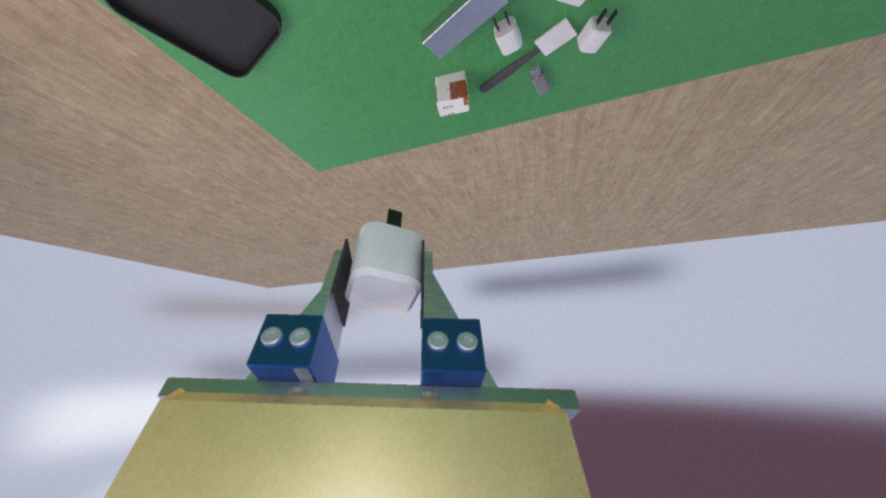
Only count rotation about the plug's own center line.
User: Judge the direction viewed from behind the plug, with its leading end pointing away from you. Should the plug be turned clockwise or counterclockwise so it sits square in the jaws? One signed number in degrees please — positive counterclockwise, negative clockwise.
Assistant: 18
